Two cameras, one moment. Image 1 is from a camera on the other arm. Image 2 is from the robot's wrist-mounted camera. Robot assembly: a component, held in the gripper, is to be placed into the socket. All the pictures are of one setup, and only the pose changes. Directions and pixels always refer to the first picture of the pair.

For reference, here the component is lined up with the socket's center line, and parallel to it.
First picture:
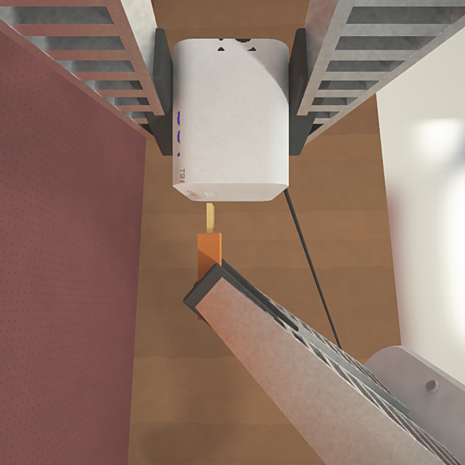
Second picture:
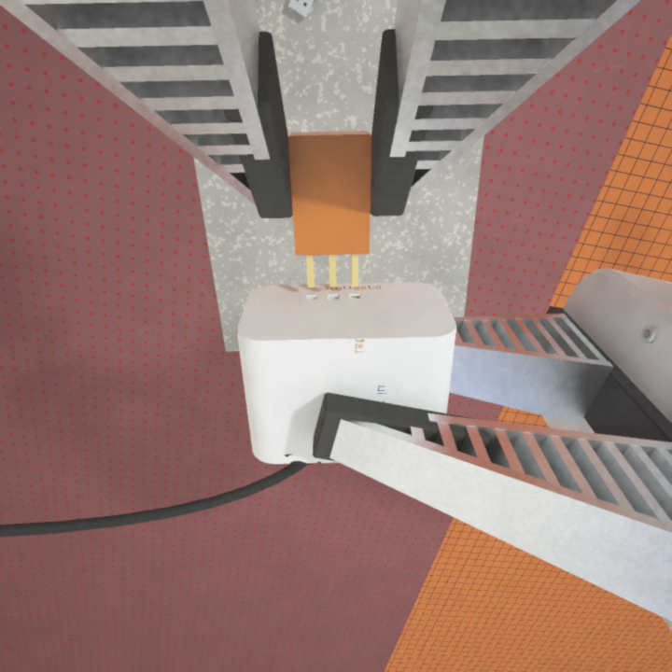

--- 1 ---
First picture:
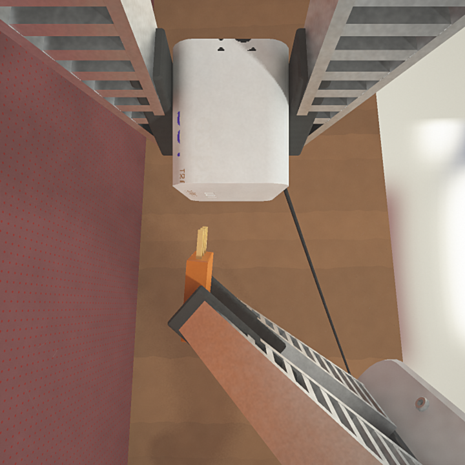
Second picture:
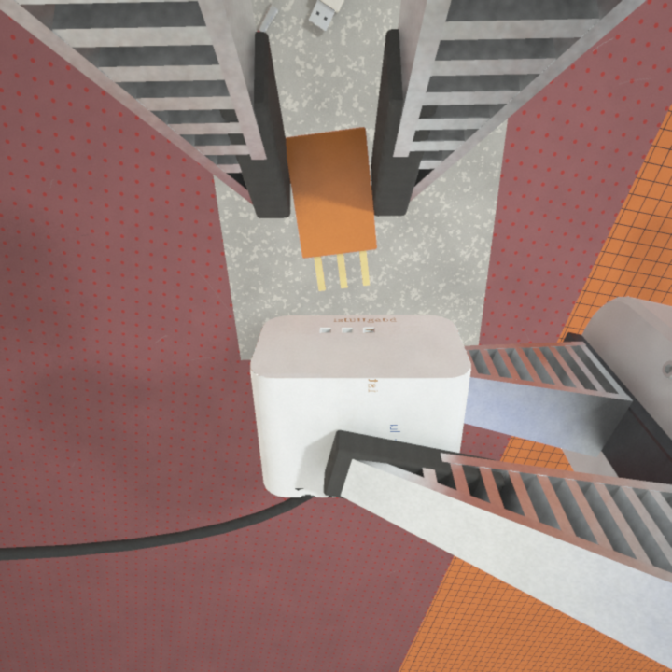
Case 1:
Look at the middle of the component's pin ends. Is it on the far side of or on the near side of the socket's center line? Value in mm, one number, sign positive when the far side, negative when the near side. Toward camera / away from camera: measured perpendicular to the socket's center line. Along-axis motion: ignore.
1
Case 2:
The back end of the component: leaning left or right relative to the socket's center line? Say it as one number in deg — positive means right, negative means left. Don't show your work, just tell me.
-4.5
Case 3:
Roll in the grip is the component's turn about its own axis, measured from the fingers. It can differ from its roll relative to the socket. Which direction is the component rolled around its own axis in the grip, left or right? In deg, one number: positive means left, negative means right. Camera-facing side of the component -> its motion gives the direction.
-0.3
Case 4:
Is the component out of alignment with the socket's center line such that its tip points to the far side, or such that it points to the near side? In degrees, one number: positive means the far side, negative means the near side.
-6.7
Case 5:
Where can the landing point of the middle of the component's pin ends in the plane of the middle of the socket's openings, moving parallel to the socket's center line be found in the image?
[203, 195]
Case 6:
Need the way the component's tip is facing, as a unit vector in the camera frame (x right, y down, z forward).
[0.09, -0.99, -0.11]

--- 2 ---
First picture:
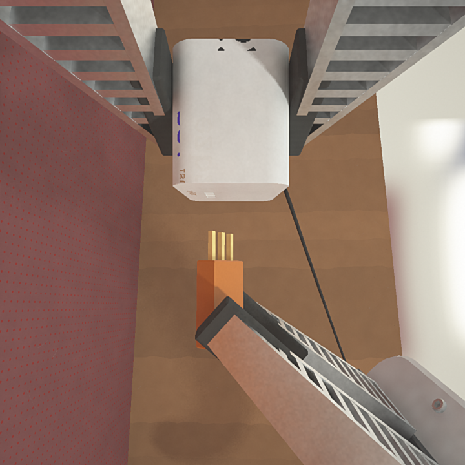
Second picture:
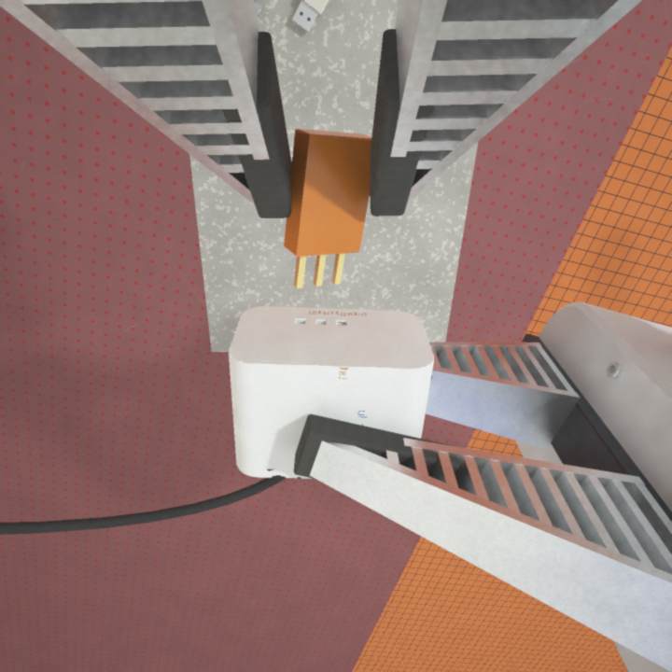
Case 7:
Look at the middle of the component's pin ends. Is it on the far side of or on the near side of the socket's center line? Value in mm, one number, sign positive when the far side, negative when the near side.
1
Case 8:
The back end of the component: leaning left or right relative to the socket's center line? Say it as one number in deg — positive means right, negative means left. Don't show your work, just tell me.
-0.2
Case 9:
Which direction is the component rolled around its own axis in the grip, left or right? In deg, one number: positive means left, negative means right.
30.7
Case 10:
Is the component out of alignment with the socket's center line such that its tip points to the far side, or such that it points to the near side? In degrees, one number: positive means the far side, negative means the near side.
5.7
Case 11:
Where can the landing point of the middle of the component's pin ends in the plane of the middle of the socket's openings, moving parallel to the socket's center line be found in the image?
[221, 195]
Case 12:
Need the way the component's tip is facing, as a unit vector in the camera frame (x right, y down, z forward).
[0.00, -1.00, 0.10]

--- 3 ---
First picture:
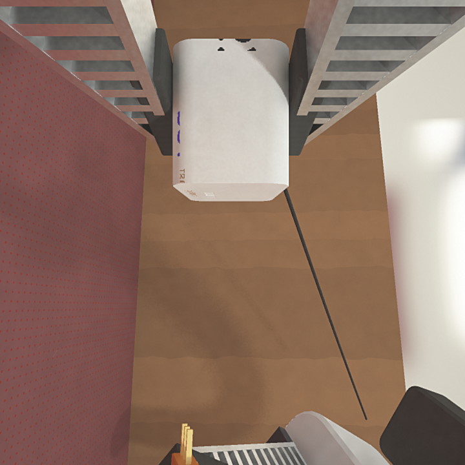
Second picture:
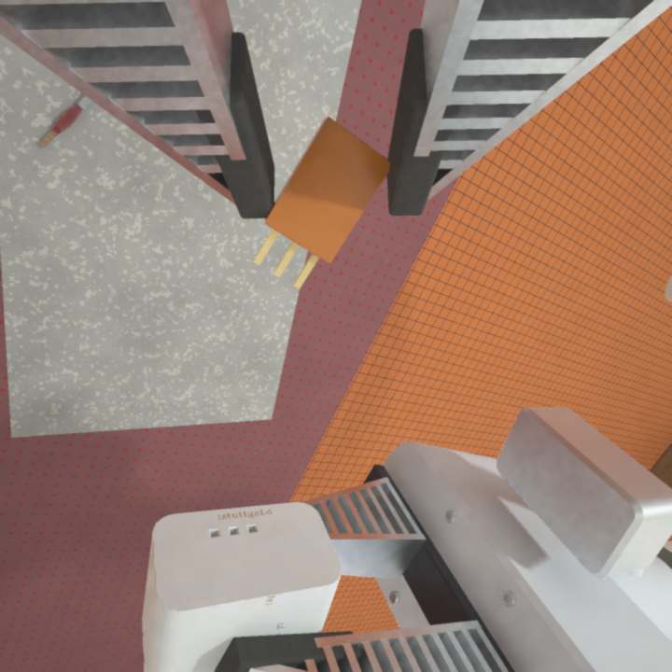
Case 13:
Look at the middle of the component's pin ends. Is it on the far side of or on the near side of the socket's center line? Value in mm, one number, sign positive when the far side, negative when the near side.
1
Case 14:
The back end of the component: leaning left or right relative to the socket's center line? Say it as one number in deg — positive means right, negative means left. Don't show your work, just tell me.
-2.7
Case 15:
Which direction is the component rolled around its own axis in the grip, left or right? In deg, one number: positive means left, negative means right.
9.2
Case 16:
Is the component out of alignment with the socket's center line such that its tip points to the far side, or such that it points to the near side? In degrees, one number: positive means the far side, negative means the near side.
20.9
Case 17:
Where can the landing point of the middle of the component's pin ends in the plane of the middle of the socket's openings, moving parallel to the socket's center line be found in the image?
[187, 195]
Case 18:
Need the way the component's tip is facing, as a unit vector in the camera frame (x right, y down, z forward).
[0.01, -0.93, 0.36]

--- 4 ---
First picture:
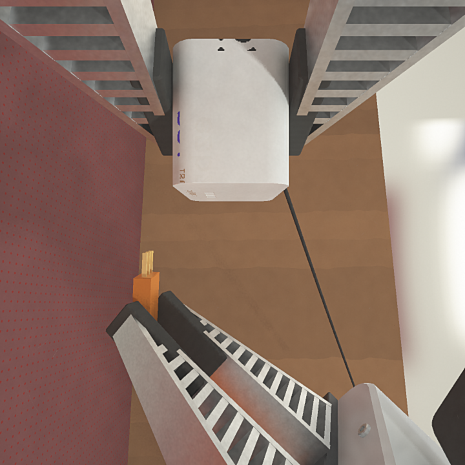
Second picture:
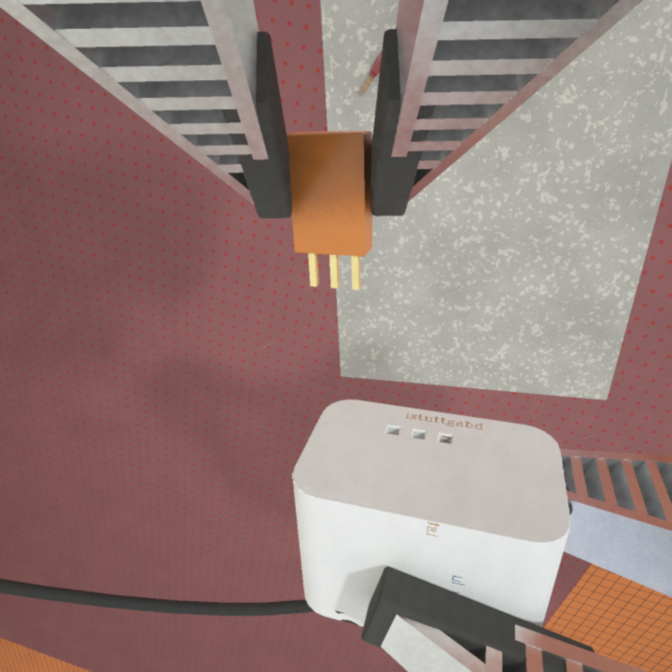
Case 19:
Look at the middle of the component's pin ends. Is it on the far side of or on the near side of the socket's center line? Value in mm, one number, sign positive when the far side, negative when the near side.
27
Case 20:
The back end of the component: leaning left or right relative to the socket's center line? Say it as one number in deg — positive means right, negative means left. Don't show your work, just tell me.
-2.3
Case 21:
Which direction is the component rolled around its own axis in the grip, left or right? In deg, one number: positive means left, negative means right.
-19.2
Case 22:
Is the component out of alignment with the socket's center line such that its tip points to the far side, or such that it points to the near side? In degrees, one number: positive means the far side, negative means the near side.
-1.5
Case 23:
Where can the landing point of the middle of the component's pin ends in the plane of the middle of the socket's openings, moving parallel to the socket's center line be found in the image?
[148, 202]
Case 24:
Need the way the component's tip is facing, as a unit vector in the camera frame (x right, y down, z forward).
[0.04, -1.00, -0.02]

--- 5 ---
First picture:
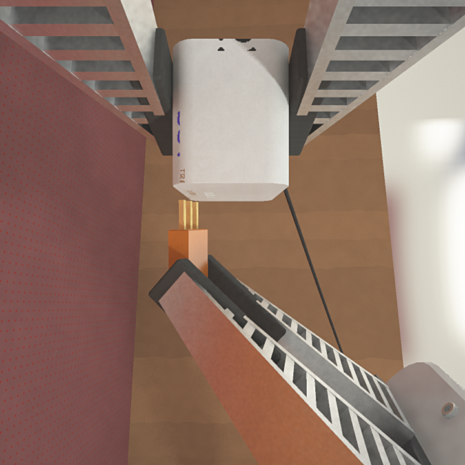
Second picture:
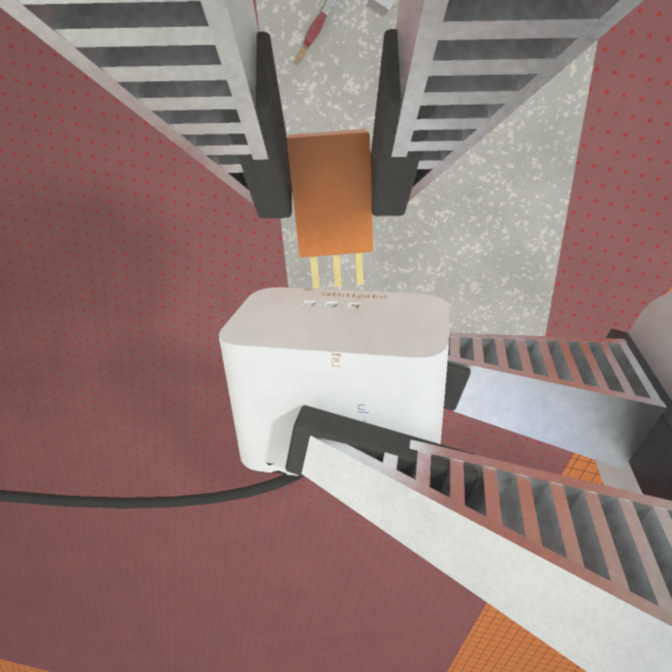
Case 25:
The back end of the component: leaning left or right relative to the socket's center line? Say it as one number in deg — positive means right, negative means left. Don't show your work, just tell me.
0.5
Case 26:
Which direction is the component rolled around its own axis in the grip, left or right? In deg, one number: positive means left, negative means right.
2.7
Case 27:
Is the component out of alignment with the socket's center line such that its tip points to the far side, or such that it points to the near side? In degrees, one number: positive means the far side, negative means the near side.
-1.4
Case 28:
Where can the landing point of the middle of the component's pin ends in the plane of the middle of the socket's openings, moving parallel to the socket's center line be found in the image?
[188, 195]
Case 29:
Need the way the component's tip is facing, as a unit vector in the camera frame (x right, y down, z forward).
[-0.01, -1.00, -0.03]
